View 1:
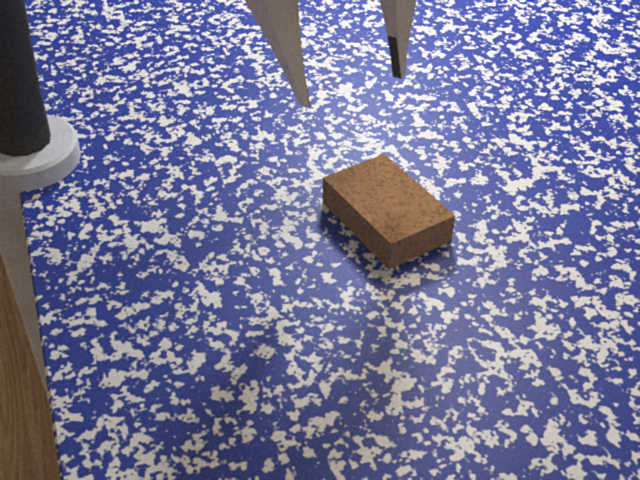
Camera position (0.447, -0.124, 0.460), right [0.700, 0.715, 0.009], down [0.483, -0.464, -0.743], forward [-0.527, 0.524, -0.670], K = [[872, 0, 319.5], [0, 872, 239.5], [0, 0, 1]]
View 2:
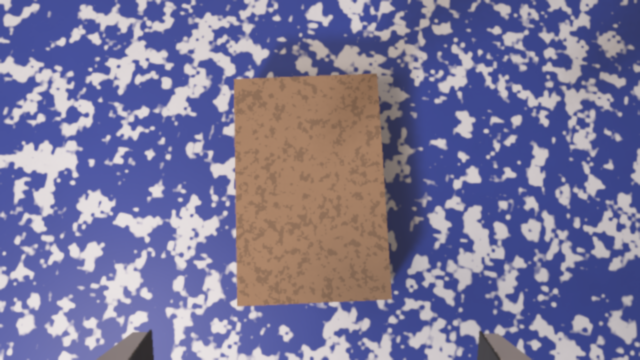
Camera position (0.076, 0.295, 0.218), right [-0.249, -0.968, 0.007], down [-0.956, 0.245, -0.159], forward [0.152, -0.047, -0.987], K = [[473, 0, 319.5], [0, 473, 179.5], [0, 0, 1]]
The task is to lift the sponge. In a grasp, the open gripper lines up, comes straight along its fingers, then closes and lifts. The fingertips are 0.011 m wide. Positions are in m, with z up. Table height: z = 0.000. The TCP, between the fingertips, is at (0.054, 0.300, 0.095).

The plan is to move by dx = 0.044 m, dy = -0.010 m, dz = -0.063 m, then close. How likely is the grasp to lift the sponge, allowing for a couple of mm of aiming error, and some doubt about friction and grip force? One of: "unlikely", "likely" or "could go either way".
unlikely

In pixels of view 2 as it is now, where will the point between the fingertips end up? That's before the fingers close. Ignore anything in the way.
(311, 200)

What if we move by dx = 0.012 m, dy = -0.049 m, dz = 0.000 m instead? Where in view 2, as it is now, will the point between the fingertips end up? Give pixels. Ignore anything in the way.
(489, 255)

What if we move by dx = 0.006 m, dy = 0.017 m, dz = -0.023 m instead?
(255, 331)
